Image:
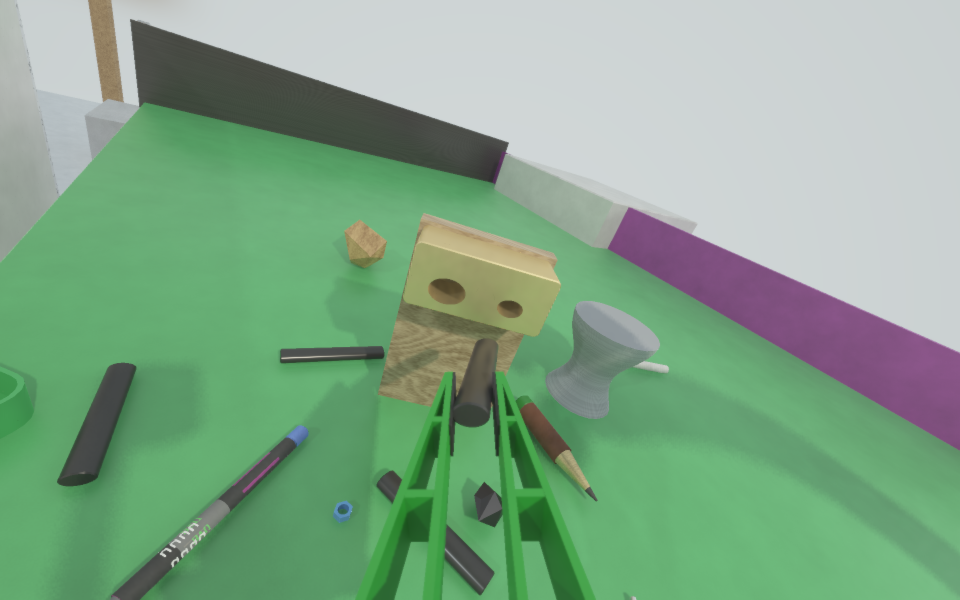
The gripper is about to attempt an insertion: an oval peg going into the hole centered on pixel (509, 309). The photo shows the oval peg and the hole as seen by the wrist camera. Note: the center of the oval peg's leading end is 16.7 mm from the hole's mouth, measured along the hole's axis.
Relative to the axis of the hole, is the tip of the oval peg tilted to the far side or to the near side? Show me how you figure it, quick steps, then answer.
If it were straight, the oval peg would be seen about 35° from end-on
It's seen about 18° from end-on
Its rear end leans 35 - 18 = 17° to the near side, so its tip points to the far side
Answer: far side
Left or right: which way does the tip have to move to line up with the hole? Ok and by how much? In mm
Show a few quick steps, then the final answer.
Tip at [486, 346], hole at [509, 309]
Gap along the axis ≈ 16.7 mm
Pushed straight in, it lands at [485, 332]
Its miss has a component of 26.7 px left
Scale that way ≈ 1.51 px/mm
Offset = 26.7 / 1.51 = 17.7 mm
Answer: right, 17.7 mm
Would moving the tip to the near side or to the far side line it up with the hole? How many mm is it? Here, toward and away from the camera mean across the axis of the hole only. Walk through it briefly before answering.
Tip at [486, 346], hole at [509, 309]
Gap along the axis ≈ 16.7 mm
Pushed straight in, it lands at [485, 332]
Its miss has a component of 19.8 px to the far side
Scale that way ≈ 1.3 px/mm
Offset = 19.8 / 1.3 = 15.2 mm
Answer: near side, 15.2 mm
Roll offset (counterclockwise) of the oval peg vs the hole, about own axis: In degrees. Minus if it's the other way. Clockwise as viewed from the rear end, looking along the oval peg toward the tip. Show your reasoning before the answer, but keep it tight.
Across its tip, its midline runs from [475, 345] to [497, 346]
Matched to the hole, that would run from [476, 342] to [496, 349]
So it's rolled about 18° counterclockwise
Answer: 18
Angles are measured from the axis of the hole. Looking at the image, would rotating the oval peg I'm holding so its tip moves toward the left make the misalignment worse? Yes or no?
No
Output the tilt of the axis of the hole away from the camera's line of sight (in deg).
29°
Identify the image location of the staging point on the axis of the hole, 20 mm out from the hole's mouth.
[513, 325]
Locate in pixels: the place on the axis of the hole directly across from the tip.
[512, 322]
